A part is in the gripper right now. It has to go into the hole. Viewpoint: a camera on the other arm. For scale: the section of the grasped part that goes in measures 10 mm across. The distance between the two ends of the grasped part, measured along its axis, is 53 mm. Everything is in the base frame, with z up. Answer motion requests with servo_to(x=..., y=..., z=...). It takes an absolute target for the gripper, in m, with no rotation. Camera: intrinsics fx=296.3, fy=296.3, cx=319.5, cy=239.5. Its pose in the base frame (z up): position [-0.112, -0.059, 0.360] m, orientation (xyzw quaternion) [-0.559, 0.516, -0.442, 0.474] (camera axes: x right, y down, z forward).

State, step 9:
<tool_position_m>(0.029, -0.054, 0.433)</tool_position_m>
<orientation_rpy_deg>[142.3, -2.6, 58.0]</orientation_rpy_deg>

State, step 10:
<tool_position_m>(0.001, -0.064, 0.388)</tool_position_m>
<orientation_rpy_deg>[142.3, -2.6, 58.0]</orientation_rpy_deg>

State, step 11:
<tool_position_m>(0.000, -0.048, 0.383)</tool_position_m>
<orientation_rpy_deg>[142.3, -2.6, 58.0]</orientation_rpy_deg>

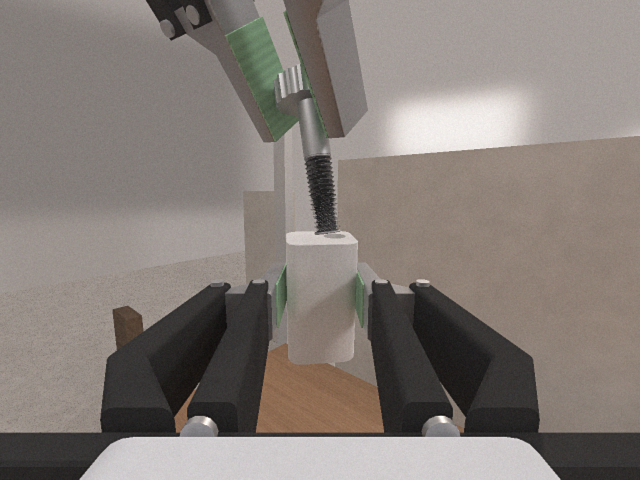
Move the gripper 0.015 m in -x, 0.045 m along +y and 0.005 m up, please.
servo_to(x=-0.015, y=-0.003, z=0.388)
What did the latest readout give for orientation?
[142.3, -2.6, 58.0]
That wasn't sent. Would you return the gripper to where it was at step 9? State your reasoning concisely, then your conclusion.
Now at (0.000, -0.048, 0.383)
Move by (0.029, -0.006, 0.050)
x: 0.000 + 0.029 = 0.029
y: -0.048 - 0.006 = -0.054
z: 0.383 + 0.050 = 0.433
So: servo_to(x=0.029, y=-0.054, z=0.433)
